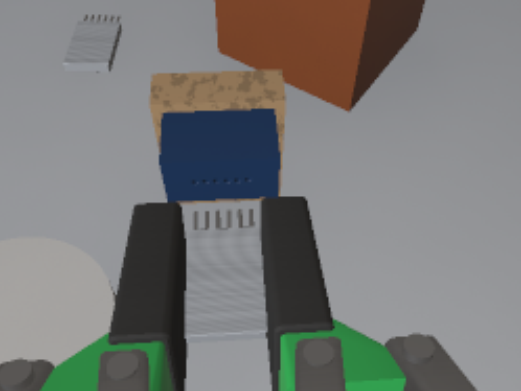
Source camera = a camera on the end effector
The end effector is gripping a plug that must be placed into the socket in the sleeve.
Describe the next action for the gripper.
It's lined up and straight, so guide it straight in.

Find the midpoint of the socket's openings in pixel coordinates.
[221, 181]

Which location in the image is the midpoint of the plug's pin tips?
[223, 211]

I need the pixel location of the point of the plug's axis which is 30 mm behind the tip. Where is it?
[226, 332]

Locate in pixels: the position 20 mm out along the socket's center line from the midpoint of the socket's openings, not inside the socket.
[224, 251]

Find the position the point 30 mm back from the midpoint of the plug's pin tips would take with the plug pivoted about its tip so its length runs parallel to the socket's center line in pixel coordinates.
[227, 333]

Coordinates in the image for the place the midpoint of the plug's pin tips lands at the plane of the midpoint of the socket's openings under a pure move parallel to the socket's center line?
[222, 181]
